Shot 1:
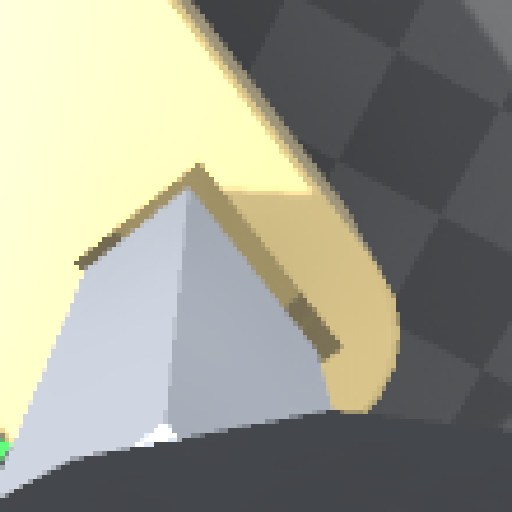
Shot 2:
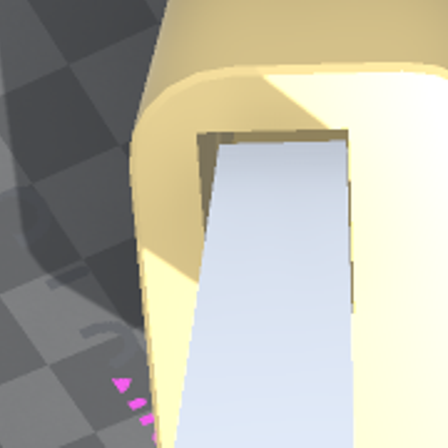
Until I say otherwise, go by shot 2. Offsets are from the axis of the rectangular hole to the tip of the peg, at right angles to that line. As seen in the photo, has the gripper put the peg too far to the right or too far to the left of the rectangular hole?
It has put it too far to the right.

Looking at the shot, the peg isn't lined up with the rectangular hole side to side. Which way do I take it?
Left

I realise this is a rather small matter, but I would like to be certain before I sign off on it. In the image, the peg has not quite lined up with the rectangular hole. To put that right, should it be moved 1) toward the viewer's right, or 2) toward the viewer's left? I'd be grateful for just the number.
2
